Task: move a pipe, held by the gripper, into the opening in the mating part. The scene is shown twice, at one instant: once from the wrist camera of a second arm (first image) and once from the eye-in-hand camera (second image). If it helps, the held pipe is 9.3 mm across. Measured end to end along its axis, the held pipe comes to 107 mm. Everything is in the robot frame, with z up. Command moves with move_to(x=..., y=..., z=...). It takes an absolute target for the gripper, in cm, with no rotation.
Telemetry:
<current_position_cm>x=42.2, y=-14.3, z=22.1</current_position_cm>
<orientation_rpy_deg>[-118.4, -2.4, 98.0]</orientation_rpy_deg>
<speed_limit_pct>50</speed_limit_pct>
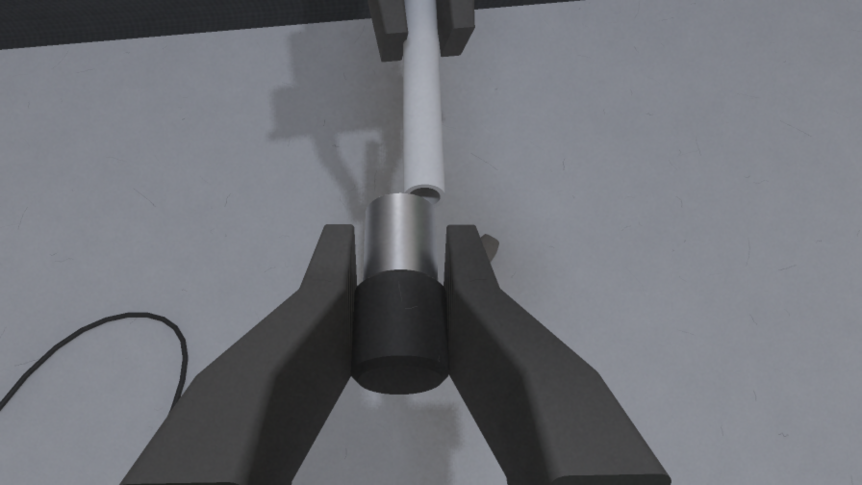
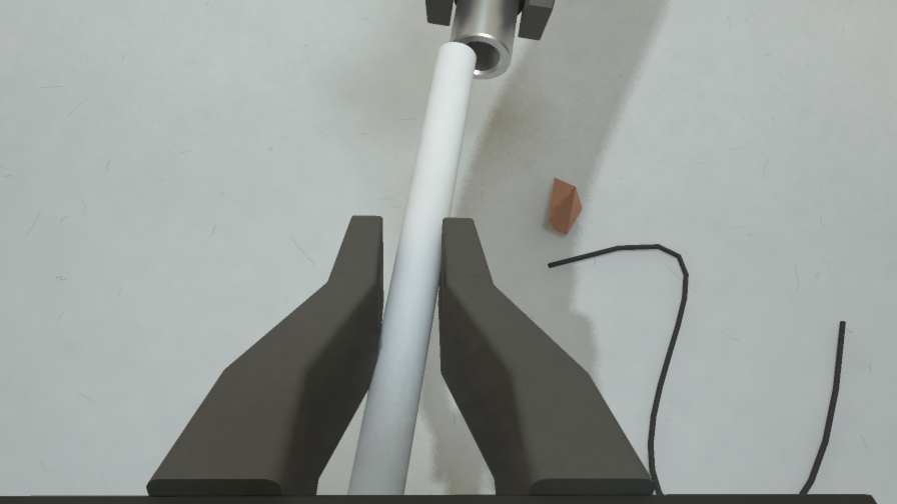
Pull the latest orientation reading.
[-118.4, -2.4, 98.0]
